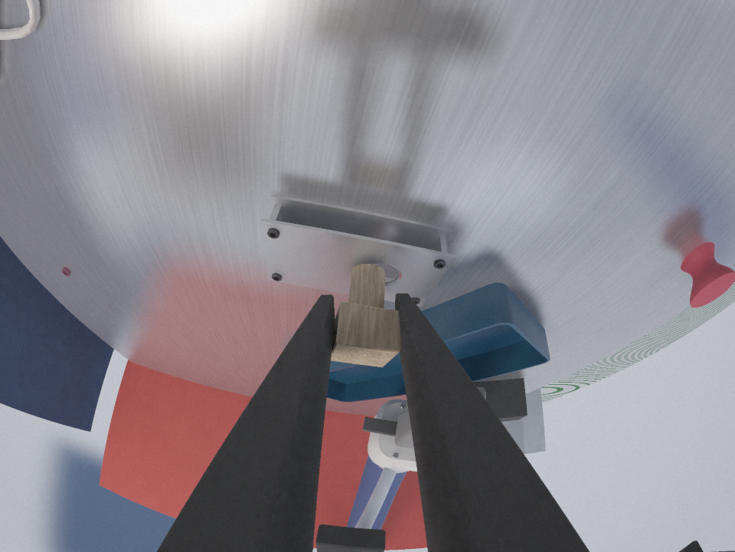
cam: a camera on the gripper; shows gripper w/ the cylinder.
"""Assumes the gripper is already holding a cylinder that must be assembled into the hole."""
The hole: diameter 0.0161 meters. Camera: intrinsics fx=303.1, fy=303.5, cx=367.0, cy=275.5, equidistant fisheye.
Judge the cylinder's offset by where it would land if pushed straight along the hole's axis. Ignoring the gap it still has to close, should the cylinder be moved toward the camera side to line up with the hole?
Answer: No

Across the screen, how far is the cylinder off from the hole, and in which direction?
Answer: 6.3 mm to the left

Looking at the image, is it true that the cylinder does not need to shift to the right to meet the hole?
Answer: No

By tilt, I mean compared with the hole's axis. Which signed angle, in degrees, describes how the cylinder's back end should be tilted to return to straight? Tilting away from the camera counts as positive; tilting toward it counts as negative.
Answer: -3°
